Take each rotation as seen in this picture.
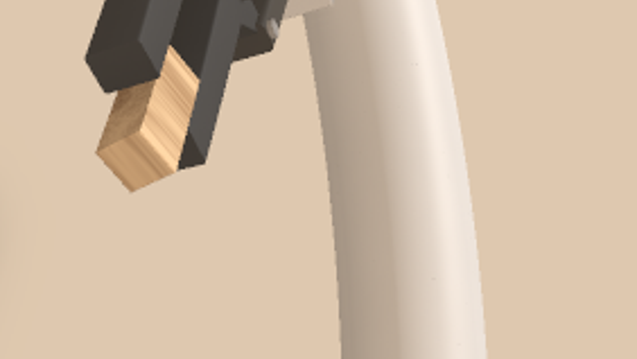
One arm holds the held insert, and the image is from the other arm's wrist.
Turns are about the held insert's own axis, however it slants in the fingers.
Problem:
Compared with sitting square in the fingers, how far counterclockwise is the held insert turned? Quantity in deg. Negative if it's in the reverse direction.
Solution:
11.7
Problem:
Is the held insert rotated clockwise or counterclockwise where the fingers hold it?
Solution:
counterclockwise
